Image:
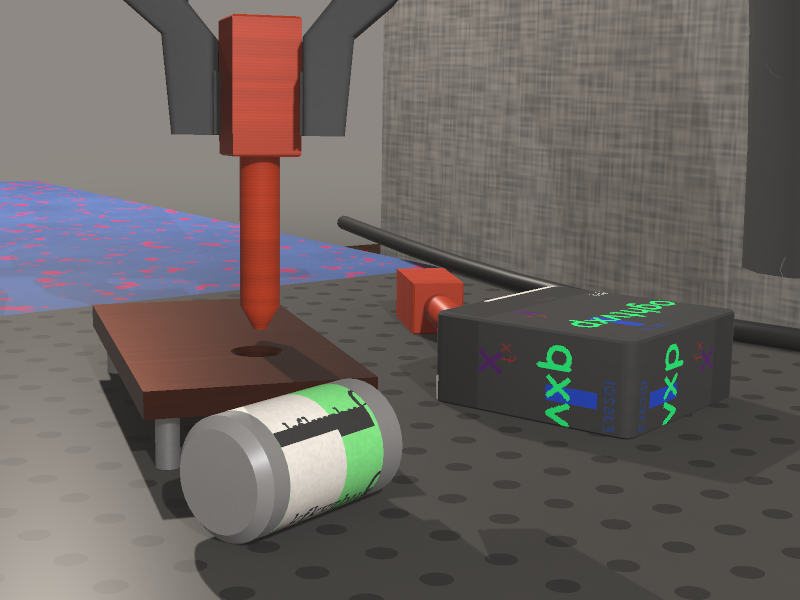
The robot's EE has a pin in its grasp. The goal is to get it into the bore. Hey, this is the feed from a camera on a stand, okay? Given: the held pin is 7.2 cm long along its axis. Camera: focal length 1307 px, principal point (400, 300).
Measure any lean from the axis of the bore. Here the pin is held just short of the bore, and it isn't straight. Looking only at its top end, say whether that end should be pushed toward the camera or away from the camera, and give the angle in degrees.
Toward the camera, 3°
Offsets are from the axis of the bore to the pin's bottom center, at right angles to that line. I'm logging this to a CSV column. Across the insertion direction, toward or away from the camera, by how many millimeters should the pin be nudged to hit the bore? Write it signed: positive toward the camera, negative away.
13.1
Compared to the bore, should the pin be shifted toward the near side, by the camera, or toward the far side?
Toward the near side, 13.1 mm.
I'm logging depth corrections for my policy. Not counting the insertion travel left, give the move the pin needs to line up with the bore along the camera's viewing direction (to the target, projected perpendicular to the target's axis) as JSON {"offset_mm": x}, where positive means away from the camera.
{"offset_mm": -13.1}
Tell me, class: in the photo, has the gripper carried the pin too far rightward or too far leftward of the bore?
It has carried it too far rightward.
